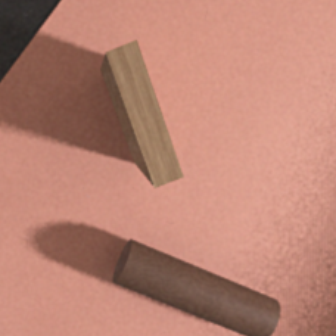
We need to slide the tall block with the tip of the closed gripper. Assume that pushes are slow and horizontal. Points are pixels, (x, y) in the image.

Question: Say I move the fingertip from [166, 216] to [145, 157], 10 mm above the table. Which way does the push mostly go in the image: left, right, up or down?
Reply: up

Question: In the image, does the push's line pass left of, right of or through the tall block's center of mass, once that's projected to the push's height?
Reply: Through it

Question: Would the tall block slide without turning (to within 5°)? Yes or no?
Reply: Yes
